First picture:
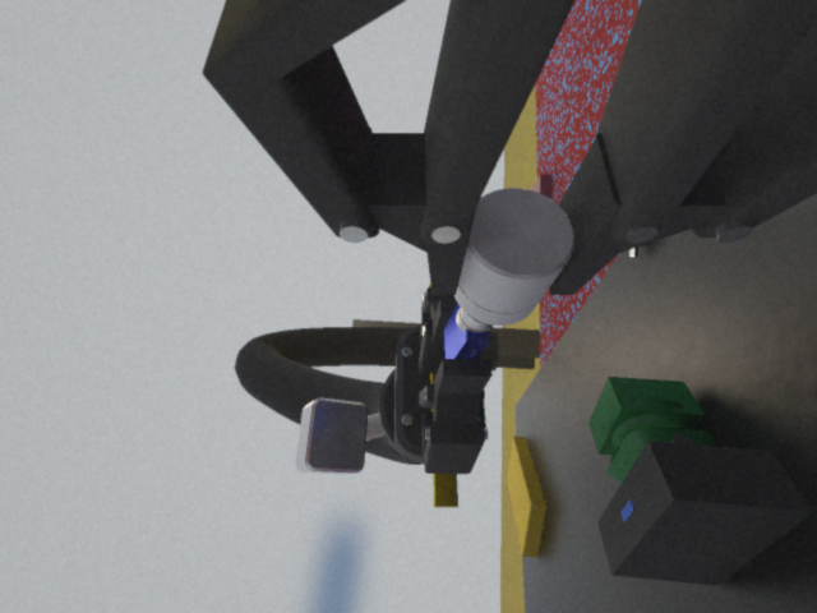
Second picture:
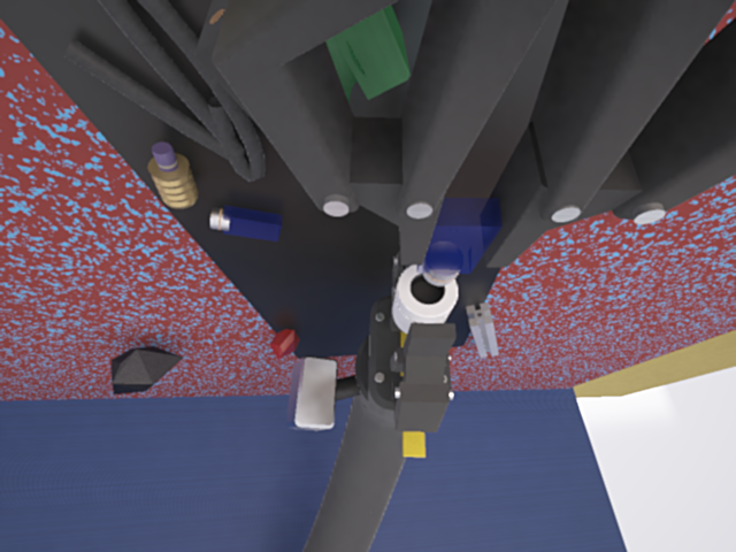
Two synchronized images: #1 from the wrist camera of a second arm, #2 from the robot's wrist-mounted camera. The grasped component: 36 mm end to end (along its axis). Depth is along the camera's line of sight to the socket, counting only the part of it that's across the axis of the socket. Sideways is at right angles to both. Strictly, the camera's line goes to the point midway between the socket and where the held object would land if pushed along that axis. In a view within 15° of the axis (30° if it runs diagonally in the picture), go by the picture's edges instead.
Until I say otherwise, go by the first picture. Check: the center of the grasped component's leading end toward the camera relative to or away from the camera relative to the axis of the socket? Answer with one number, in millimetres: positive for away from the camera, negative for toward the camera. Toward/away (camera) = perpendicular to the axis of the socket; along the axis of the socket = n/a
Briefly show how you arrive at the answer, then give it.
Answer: The first picture: leading end at [482, 306], socket at [495, 285]
The second picture: leading end at [439, 269], socket at [427, 288]
Let g be the gap along the axis, d the offset away from the first picture's camera, and s the offset to the right in the first picture
s ≈ -1.0 mm
In the first picture it looks 7.0 mm out along the axis: 0.5 g - 0.86 d - 0.01 s = 7.0
In the second picture it looks 7.0 mm out along the axis: 0.45 g + 0.64 d + 0.62 s = 7.0
Solving: g = 15.6 mm, d = 0.9 mm
Answer: 0.9
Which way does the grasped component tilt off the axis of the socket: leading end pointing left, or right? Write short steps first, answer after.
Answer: Leading end at [482, 306]
30 mm back along its center line: [458, 344]
If it were straight, that would be at [468, 341]
The difference has a component of 8.1 px left
At about 2.84 px/mm, that's 8.1 / 2.84 = 2.9 mm
Its rear end leans asin(2.9 / 30) = 6° that way, so its leading end points right
Answer: right
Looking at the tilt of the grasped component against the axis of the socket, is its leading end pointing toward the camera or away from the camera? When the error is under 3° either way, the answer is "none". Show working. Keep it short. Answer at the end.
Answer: Leading end at [482, 306]
30 mm back along its center line: [458, 344]
If it were straight, that would be at [468, 341]
The difference has a component of 6.0 px toward the camera
At about 2.62 px/mm, that's 6.0 / 2.62 = 2.3 mm
Its rear end leans asin(2.3 / 30) = 4° that way, so its leading end points away from the camera
Answer: away
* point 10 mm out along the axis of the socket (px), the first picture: [488, 302]
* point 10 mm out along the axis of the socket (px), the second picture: [432, 275]
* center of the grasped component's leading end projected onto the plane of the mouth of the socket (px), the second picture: [431, 289]
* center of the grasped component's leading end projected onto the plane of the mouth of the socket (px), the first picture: [493, 281]
